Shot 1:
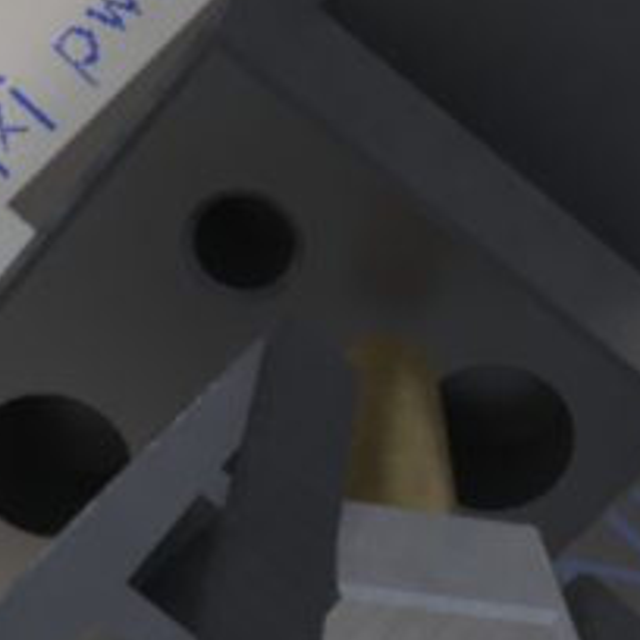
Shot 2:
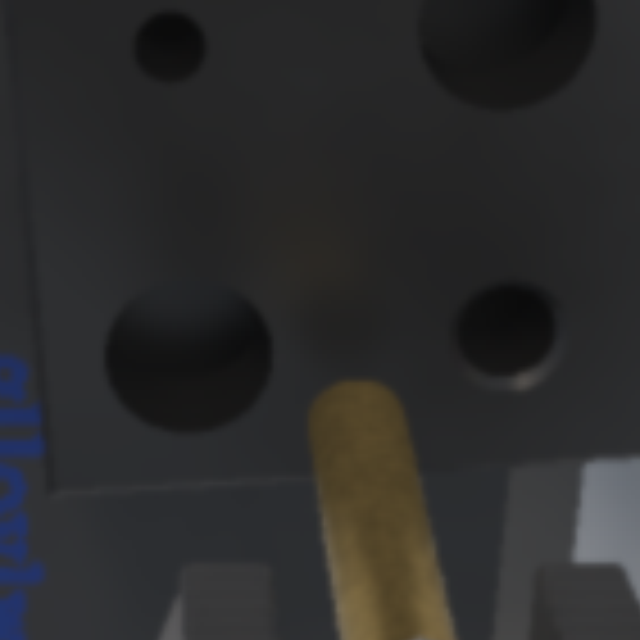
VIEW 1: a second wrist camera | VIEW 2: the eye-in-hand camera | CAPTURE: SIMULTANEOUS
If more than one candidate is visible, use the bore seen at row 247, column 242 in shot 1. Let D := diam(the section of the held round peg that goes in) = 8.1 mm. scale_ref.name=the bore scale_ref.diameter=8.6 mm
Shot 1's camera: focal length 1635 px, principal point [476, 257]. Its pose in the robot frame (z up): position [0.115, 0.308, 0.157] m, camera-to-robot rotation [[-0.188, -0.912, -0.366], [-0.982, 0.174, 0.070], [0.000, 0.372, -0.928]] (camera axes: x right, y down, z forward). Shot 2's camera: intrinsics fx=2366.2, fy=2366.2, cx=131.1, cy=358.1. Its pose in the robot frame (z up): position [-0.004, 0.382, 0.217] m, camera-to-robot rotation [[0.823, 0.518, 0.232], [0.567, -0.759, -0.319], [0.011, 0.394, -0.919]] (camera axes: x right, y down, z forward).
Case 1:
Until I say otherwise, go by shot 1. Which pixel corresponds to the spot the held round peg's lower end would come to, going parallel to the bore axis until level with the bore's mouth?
[392, 328]

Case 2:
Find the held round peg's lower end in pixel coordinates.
[385, 381]

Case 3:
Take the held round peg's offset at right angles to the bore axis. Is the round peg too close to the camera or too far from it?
Too far

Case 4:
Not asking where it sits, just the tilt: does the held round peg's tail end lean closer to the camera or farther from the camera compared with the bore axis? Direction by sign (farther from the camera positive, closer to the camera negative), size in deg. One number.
-6

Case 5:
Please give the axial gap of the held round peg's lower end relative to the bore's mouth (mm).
10.2 mm

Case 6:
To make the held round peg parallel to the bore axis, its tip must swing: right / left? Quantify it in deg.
Right, 3°

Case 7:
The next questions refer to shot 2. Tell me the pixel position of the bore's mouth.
[508, 336]

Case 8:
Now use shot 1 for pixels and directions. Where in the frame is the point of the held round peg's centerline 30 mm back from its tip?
[398, 552]

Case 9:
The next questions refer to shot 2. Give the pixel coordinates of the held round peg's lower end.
[356, 421]

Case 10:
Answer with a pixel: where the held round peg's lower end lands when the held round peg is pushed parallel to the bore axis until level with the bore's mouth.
[344, 372]

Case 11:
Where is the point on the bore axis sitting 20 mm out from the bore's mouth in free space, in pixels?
[548, 434]

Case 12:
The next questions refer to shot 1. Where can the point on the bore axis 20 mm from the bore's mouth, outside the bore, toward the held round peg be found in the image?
[205, 348]

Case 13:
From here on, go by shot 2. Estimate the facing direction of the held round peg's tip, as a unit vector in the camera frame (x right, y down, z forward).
[-0.02, -0.50, 0.86]
